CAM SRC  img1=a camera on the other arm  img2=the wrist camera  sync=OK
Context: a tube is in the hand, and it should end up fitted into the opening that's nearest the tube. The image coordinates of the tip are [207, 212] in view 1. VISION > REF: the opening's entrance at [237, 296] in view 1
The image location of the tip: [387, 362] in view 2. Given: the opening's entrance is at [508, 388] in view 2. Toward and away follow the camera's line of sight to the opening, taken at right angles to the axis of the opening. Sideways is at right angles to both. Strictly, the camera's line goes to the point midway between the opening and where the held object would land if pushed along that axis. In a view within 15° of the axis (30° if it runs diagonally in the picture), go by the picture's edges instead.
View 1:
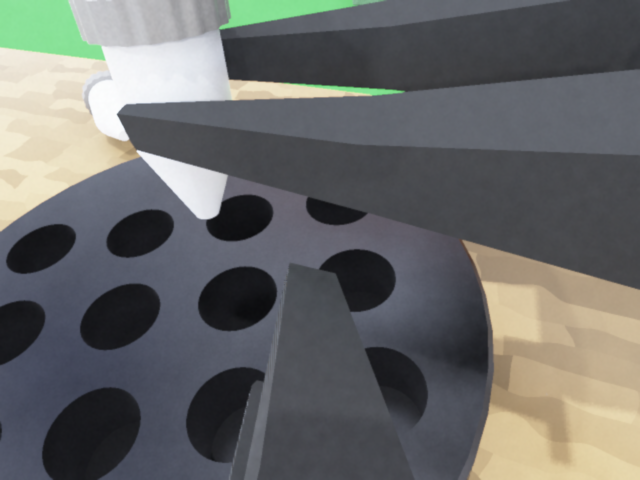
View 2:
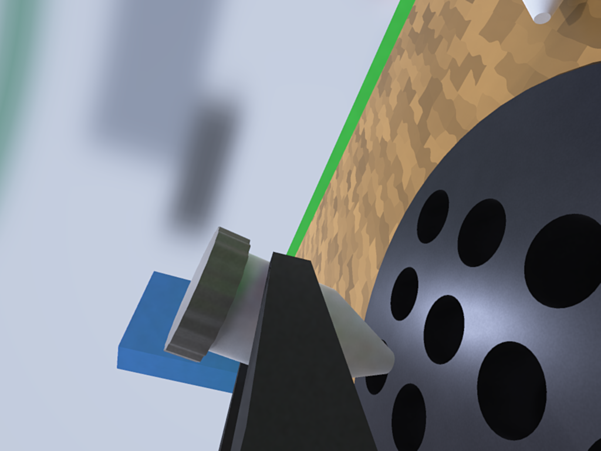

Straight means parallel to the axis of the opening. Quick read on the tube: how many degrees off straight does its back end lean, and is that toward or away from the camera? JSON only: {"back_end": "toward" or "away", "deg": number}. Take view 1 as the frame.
{"back_end": "away", "deg": 7}
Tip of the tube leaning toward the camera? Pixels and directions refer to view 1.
Yes
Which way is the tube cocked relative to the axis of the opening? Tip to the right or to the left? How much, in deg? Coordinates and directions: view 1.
Left, 6°
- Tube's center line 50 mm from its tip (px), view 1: [162, 40]
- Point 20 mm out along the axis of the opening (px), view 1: [223, 261]
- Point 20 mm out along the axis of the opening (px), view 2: [453, 374]
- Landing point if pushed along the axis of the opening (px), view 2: [509, 392]
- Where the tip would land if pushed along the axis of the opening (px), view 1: [240, 297]
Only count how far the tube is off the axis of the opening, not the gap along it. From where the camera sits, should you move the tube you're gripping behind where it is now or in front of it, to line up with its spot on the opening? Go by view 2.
Behind
